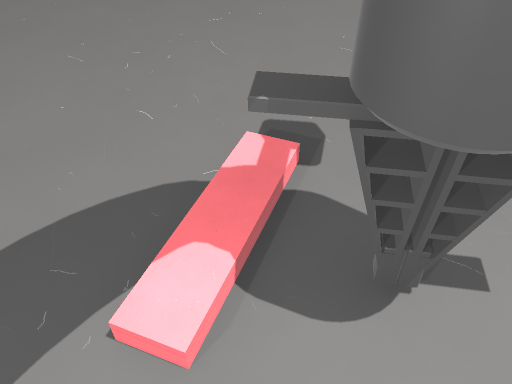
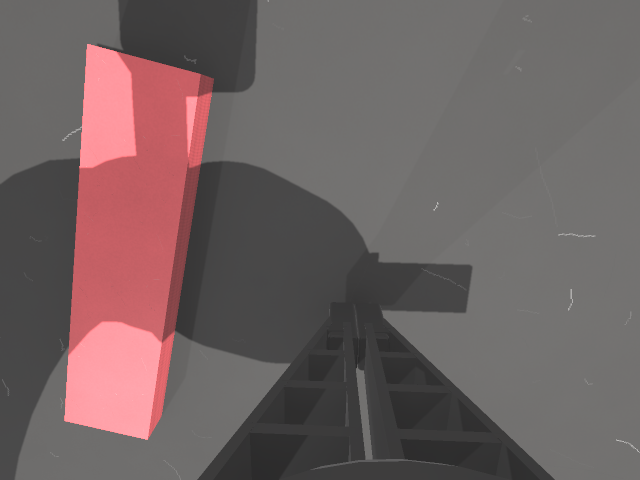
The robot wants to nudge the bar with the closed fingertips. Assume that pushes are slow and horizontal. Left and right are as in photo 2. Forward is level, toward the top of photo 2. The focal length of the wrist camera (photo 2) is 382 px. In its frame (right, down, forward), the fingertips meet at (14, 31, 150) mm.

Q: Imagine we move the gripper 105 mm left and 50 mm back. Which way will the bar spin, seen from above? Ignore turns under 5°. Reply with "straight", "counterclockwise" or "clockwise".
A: clockwise

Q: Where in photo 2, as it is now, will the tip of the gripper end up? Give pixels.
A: (112, 414)

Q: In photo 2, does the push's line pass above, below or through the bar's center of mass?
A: Below it

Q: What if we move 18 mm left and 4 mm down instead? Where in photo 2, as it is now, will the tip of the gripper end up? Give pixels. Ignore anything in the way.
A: (308, 312)

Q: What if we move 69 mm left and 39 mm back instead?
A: (191, 396)

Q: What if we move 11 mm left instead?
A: (325, 317)

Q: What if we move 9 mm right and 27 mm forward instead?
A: (380, 252)
